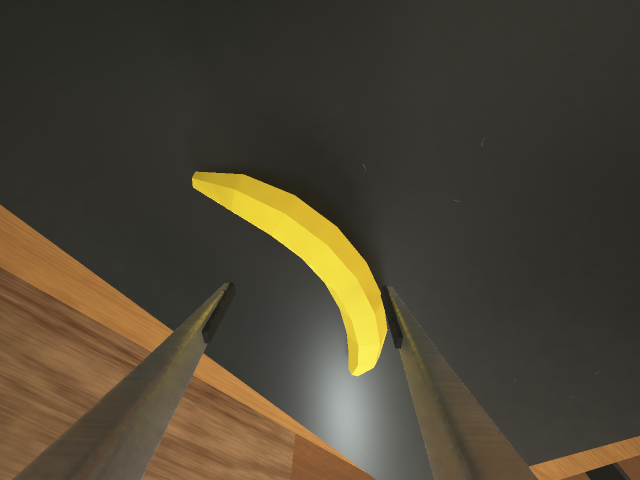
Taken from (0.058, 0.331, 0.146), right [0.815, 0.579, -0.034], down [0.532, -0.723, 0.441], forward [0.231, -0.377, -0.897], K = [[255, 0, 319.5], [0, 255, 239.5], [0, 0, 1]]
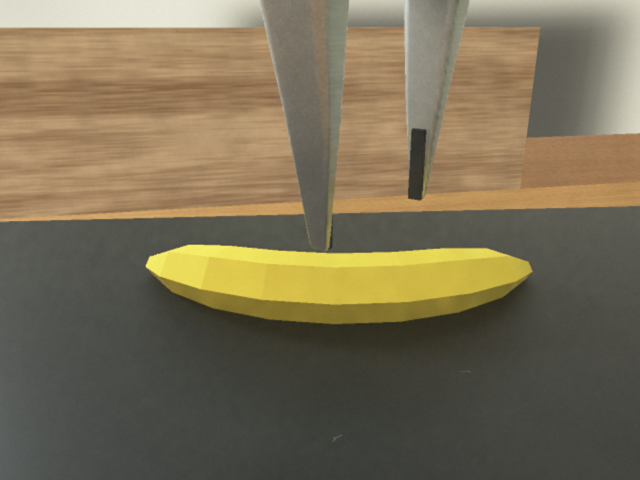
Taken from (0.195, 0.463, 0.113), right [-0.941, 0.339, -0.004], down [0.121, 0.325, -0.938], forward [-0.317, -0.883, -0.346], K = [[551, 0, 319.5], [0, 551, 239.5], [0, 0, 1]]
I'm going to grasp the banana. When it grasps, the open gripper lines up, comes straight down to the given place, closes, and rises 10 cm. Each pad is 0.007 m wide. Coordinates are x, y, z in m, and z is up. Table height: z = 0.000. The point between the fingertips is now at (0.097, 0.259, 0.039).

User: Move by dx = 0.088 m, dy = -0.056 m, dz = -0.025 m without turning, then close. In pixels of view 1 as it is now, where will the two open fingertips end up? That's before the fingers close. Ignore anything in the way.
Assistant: (314, 370) and (413, 373)

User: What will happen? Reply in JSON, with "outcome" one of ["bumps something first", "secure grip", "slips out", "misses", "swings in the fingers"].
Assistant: {"outcome": "slips out"}

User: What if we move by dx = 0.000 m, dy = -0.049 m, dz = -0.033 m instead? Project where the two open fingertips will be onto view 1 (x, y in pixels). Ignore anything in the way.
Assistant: (219, 303) and (326, 306)

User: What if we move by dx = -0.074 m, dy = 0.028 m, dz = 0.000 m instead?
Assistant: (108, 156) and (289, 157)

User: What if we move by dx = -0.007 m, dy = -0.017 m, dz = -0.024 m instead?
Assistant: (225, 276) and (346, 279)

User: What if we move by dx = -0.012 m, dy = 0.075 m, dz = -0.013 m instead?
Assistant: (296, 148) and (467, 149)

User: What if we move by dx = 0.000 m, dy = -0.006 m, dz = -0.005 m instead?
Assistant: (233, 289) and (372, 291)
